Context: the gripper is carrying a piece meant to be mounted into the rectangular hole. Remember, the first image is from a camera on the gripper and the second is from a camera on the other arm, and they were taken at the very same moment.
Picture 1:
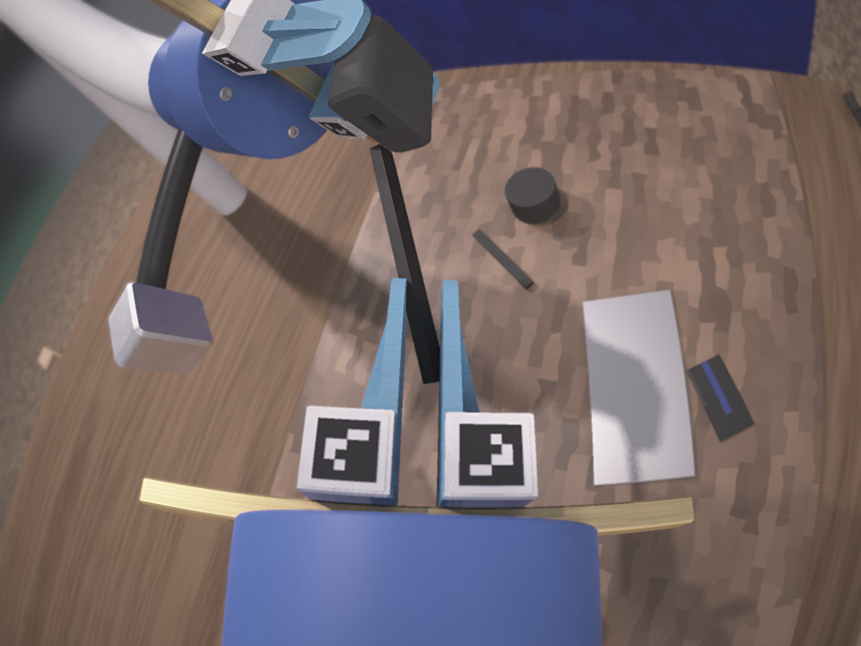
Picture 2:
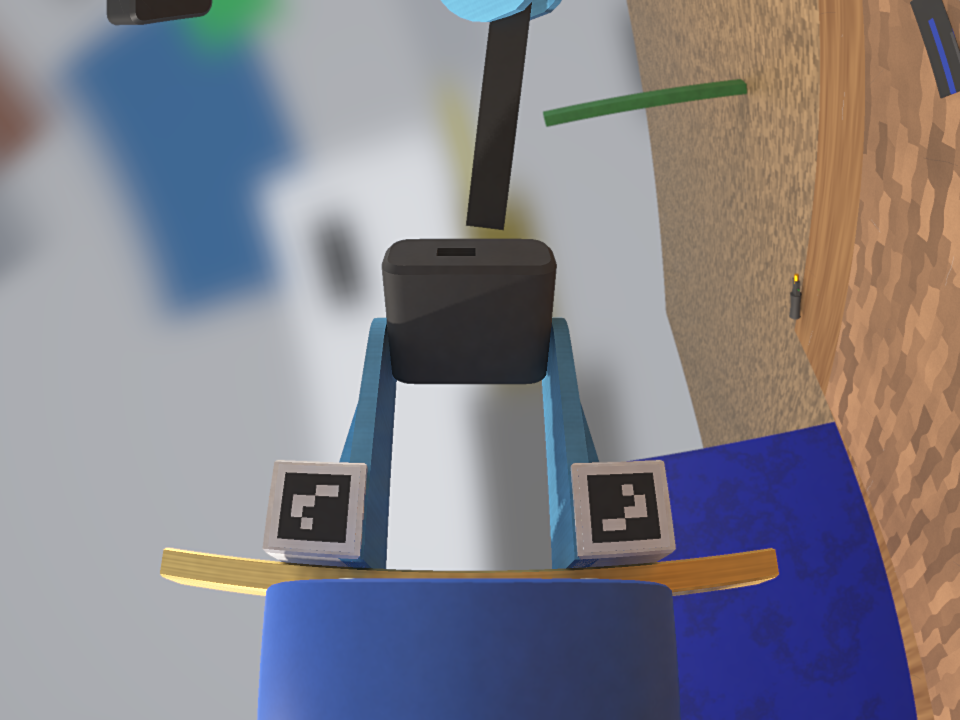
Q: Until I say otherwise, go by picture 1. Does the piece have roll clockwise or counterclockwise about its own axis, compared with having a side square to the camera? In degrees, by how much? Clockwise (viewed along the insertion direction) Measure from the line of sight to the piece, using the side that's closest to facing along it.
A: Counterclockwise, 25°
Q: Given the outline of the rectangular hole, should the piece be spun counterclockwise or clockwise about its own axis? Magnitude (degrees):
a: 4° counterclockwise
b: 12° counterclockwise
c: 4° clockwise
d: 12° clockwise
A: a
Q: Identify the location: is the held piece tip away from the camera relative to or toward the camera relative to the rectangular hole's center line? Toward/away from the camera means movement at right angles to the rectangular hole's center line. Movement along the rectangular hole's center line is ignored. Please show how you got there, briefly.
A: Picture 1: leading end at (380, 150), rectangular hole at (375, 122)
Picture 2: leading end at (485, 226), rectangular hole at (456, 251)
Let g be the gap along the axis, d the offset away from picture 1's camera, and s the offset to the right in picture 1
s ≈ 2.2 mm
In picture 1 it looks 7.9 mm out along the axis: 0.85 g + 0.53 d - 0.01 s = 7.9
In picture 2 it looks 4.7 mm out along the axis: 0.91 g - 0.27 d + 0.32 s = 4.7
Solving: g = 6.0 mm, d = 5.4 mm
=> Away
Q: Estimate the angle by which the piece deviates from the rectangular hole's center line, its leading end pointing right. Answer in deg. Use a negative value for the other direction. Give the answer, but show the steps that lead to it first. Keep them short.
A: Leading end at (380, 150)
50 mm back along its center line: (421, 323)
If it were straight, that would be at (369, 329)
The difference has a component of 51.0 px right
At about 4.01 px/mm, that's 51.0 / 4.01 = 12.7 mm
Its rear end leans asin(12.7 / 50) = 15° that way, so its leading end points left
=> -15
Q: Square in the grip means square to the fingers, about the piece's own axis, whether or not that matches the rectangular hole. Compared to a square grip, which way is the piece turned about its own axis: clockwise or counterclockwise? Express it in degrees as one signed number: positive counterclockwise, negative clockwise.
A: 27
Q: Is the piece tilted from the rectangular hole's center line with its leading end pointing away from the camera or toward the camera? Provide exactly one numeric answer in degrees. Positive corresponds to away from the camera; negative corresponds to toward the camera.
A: 4
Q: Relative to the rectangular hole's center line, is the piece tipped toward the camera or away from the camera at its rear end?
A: Toward
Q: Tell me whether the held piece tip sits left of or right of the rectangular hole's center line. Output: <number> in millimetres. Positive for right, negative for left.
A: 2.2
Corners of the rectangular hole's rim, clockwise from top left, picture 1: (361, 117), (372, 113), (388, 126), (377, 130)
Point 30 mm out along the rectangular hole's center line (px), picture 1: (367, 223)
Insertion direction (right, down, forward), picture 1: [0.03, -0.99, 0.16]
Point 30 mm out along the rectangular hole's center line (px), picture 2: (454, 100)
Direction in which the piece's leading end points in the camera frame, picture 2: [-0.11, 0.92, 0.37]
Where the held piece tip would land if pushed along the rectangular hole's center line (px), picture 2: (484, 255)
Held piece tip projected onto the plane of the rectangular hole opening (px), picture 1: (382, 132)
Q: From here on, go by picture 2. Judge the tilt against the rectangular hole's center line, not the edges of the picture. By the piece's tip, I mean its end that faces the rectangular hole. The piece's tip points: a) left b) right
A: a
